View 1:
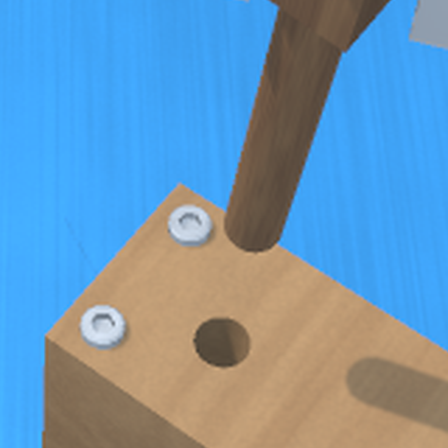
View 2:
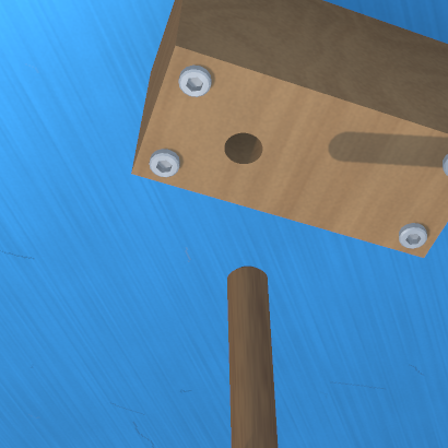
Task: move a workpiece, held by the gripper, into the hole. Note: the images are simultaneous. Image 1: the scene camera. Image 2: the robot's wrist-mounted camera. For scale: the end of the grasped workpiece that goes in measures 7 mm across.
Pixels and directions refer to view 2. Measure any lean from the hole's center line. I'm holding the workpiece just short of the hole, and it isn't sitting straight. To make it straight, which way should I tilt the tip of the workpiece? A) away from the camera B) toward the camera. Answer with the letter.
A
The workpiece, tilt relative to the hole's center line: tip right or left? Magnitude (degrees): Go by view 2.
Left, 3°
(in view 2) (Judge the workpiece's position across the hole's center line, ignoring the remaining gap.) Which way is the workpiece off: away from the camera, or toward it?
away
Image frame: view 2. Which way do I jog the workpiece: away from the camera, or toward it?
toward
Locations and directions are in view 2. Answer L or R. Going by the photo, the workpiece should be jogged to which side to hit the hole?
L
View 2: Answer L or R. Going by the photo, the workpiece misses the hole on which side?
R
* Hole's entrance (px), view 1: (222, 342)
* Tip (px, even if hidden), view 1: (252, 228)
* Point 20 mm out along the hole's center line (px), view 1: (236, 263)
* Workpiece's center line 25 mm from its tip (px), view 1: (280, 133)
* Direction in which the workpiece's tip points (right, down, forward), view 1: [-0.01, 0.48, 0.88]
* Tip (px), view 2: (247, 275)
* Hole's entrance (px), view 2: (243, 148)
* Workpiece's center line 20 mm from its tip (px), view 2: (251, 374)
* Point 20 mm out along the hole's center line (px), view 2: (240, 213)
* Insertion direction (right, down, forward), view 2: [0.00, -0.65, 0.76]
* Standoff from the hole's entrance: 33.2 mm
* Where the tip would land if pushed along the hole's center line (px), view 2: (250, 160)
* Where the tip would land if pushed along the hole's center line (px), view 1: (227, 363)
